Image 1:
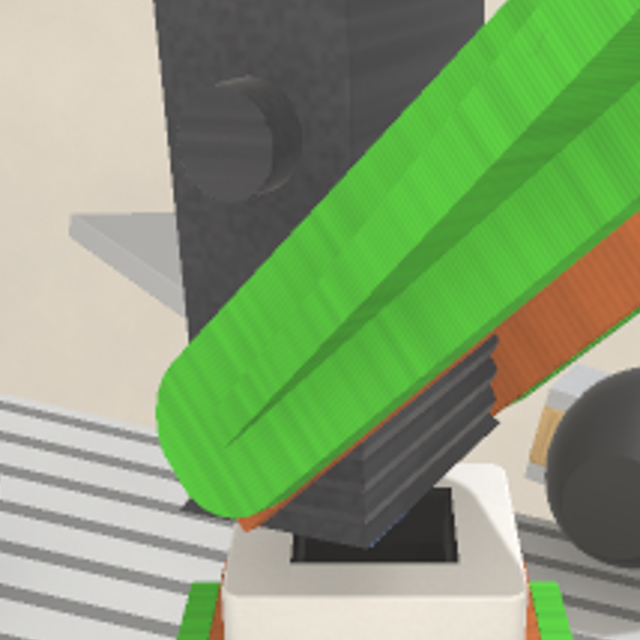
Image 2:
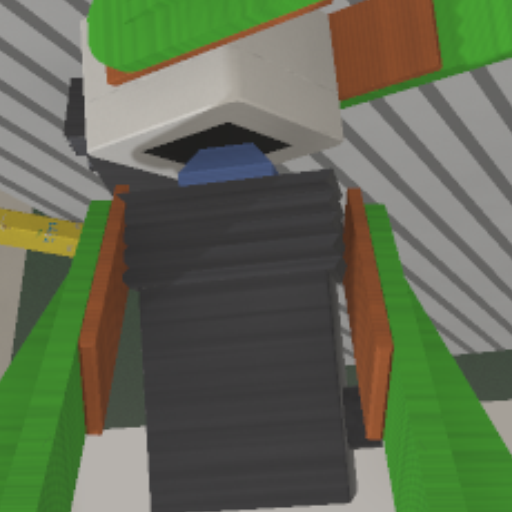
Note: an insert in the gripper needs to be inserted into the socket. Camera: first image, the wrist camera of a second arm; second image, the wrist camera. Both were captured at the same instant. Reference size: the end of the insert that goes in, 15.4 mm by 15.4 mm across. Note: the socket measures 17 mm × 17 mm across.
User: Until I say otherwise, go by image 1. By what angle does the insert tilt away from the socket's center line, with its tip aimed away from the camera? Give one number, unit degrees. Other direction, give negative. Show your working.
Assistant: Tip at (353, 523)
50 mm back along its center line: (332, 51)
If it were straight, that would be at (348, 53)
The difference has a component of 3.6 px away from the camera
At about 1.77 px/mm, that's 3.6 / 1.77 = 2.0 mm
Its tail end leans asin(2.0 / 50) = 2° that way, so its tip points towards the camera
=> -2

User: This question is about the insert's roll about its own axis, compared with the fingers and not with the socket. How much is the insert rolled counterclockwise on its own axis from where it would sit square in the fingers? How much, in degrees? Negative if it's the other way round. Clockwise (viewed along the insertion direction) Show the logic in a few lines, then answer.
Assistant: Across its tip, its midline runs from (318, 517) to (388, 530)
Square in the fingers, that would run from (322, 514) to (384, 533)
So it's rolled about 10° counterclockwise
=> 10

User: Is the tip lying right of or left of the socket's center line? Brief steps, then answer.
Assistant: Tip at (353, 523), socket at (374, 523)
Gap along the axis ≈ 0.5 mm
Pushed straight in, it lands at (353, 527)
Its miss has a component of 21.4 px left
Scale that way ≈ 8.8 px/mm
Offset = 21.4 / 8.8 = 2.4 mm
=> left

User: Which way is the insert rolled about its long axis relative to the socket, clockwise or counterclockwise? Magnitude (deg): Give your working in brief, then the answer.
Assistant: Across its tip, its midline runs from (318, 517) to (388, 530)
Matched to the socket, that would run from (314, 524) to (392, 522)
So it's rolled about 26° clockwise
=> clockwise, 26°

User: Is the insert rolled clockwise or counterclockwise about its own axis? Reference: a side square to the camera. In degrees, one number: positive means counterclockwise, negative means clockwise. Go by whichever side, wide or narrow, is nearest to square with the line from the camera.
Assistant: -28
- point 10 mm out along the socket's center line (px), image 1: (374, 443)
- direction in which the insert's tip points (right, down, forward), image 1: [0.03, 0.88, 0.47]
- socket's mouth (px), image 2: (218, 148)
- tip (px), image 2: (231, 152)
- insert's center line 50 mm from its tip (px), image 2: (255, 458)
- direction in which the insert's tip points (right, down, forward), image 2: [-0.08, -0.97, 0.22]
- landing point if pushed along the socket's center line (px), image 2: (230, 150)

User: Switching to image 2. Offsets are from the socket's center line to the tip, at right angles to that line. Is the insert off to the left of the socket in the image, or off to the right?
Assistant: It's off to the right.
